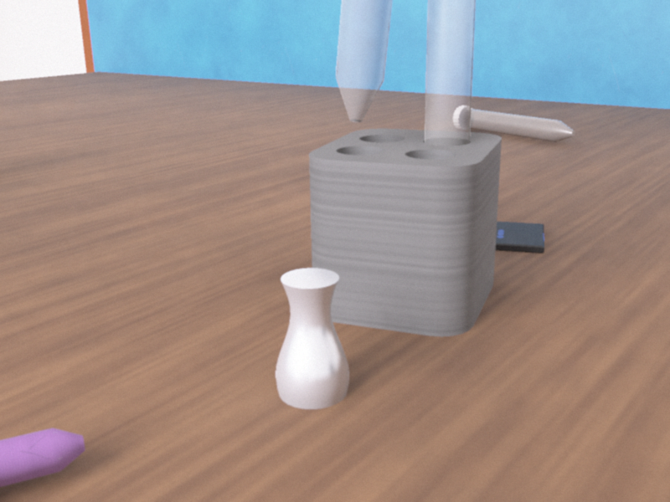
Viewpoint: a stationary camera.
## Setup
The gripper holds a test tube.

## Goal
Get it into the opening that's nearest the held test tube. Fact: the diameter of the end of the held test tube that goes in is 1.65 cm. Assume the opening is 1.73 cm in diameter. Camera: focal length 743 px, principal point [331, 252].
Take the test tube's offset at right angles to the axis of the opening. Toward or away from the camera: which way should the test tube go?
Toward the camera
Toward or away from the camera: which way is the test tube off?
Away from the camera
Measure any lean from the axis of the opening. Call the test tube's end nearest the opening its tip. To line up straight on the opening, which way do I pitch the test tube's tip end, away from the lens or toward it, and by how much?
Toward the lens, 6°
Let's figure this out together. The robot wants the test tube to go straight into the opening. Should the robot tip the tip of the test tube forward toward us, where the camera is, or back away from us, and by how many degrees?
Forward toward us, 6 degrees.
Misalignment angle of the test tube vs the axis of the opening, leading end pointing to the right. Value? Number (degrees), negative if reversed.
-6
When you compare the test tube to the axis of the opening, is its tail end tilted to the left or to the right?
right
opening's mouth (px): [360, 150]
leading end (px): [355, 120]
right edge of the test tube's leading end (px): [361, 121]
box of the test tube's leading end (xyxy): [349, 119, 361, 122]
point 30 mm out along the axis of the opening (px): [360, 62]
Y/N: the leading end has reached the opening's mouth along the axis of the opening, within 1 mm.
no
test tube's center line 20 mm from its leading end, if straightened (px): [355, 61]
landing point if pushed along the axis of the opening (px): [355, 148]
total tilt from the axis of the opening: 8 deg
